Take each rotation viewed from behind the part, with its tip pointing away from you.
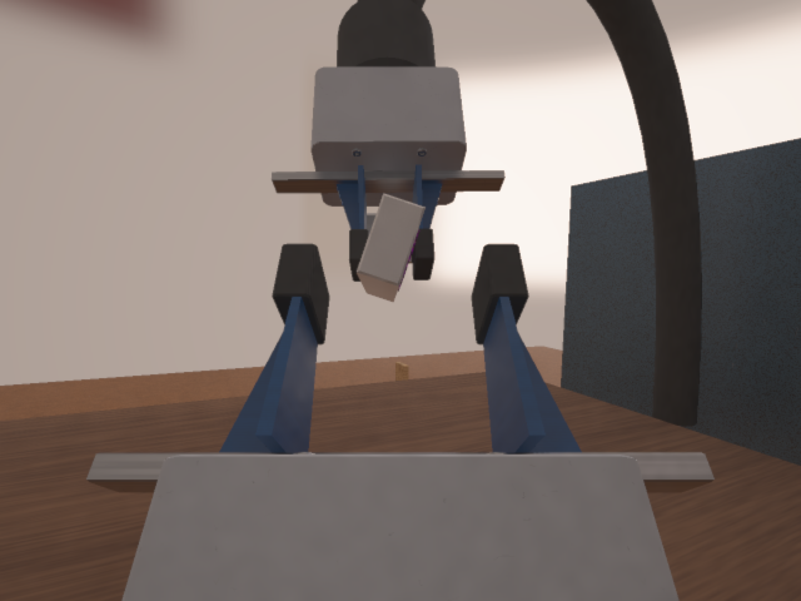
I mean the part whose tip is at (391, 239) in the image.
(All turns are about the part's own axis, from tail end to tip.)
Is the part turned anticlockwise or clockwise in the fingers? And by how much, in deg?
Anticlockwise, 19.5°
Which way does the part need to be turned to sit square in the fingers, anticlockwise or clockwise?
Clockwise
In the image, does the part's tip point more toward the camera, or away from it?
Toward
